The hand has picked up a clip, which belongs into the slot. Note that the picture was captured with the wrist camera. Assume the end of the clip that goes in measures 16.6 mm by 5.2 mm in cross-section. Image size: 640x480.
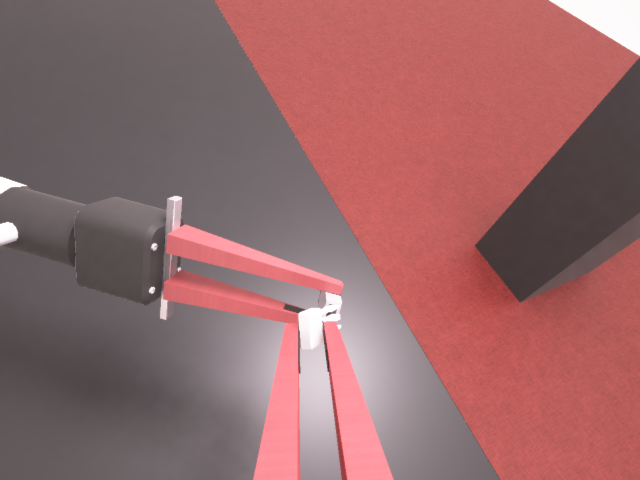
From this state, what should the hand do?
Tilt the clip's rear end 24° to the right and 26° further from the camera, pivoting on its tip. Twist it 21° clockwise, as seen from its rear end. Move the clip 3.9 mm to the left and 1.6 mm further from the camera. Then slide it straight in.
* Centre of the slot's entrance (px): (330, 315)
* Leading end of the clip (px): (336, 316)
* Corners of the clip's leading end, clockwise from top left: (332, 304), (339, 304), (341, 327), (333, 327)
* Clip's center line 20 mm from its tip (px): (324, 322)
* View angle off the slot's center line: 34°
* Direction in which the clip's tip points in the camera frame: [0.43, 0.01, 0.91]
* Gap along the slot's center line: 4.2 mm
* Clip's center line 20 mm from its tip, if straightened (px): (339, 334)
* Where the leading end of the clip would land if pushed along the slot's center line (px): (336, 312)
